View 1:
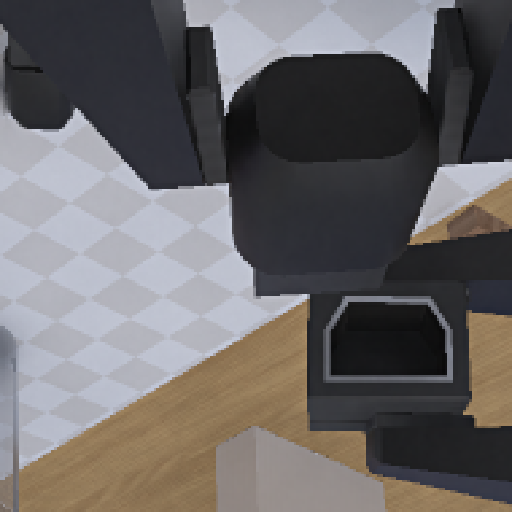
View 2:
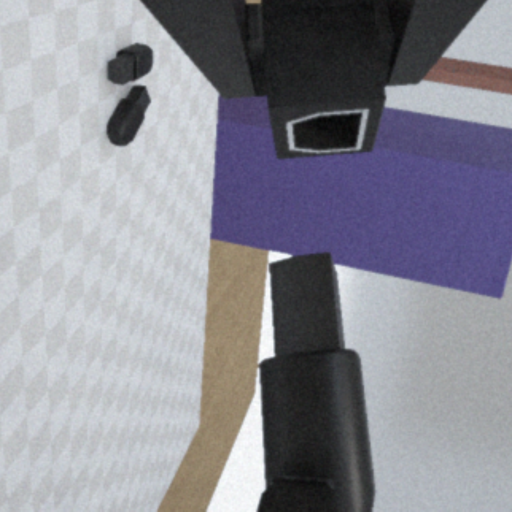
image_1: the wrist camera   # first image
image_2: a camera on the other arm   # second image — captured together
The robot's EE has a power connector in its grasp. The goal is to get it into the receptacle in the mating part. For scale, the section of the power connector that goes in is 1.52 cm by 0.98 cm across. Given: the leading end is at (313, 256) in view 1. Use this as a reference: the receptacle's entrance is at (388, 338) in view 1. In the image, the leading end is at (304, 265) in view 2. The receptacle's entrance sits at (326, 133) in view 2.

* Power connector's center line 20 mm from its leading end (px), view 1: (324, 191)
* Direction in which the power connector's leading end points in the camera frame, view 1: [-0.09, 0.35, 0.93]
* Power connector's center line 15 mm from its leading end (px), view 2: (312, 363)
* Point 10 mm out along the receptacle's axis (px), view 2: (332, 194)
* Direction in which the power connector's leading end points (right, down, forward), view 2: [-0.10, -0.91, 0.41]
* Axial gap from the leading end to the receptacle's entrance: 18.7 mm
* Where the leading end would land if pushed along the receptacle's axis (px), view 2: (295, 156)
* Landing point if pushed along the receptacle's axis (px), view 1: (315, 302)
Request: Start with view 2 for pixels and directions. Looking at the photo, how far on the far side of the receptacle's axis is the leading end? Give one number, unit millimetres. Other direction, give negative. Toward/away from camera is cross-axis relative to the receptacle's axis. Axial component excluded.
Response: 10.0
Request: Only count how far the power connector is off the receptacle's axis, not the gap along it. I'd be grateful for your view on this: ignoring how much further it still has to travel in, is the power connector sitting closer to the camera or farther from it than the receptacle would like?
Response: farther
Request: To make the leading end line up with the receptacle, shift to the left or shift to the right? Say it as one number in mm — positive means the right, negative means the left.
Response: 5.4
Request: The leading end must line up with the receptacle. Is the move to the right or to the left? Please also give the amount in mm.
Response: 5.4 mm right
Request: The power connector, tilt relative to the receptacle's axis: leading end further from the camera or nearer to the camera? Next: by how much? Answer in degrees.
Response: 3.7° further
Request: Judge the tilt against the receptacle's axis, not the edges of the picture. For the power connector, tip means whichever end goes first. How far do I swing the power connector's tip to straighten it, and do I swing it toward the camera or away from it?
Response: 3.7°, toward the camera
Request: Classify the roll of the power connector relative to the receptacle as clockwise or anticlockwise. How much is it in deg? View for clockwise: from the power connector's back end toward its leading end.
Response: 5.7° anticlockwise
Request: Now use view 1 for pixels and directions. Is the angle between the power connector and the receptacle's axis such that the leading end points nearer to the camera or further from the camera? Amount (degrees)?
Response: 0.0°
